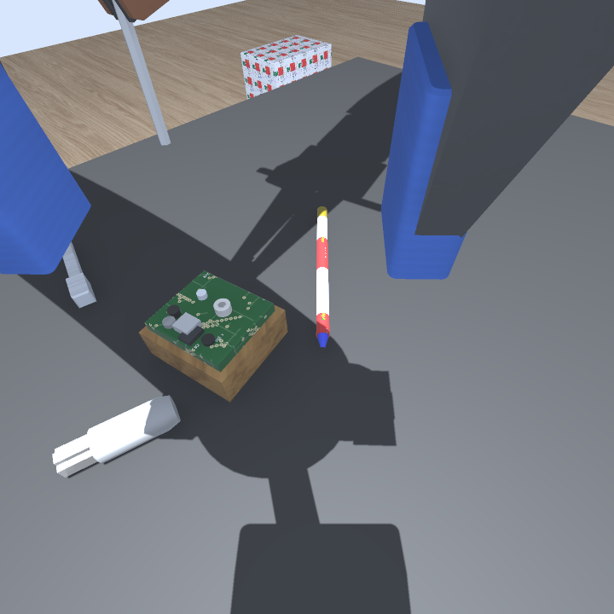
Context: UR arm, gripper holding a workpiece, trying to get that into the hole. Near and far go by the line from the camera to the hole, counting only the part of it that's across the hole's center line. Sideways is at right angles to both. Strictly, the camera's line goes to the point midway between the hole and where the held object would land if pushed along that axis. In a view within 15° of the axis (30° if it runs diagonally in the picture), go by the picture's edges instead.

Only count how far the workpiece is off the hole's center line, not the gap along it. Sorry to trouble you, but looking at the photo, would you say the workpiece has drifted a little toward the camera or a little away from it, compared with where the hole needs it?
toward

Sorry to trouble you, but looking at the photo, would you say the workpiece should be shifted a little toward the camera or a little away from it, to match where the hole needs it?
away

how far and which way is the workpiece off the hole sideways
1.5 mm left
